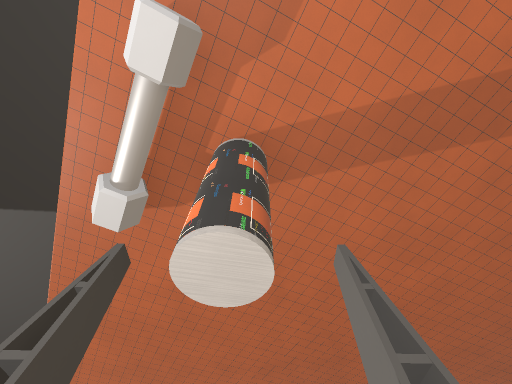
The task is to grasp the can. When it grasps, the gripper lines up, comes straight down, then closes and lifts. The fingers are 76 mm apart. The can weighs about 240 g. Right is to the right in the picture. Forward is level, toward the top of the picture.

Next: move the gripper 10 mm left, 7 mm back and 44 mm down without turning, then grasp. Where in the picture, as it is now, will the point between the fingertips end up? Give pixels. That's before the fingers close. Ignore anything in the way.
(221, 204)

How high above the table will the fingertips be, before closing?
111 mm

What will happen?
A finger catches its edge, and pushes it aside.
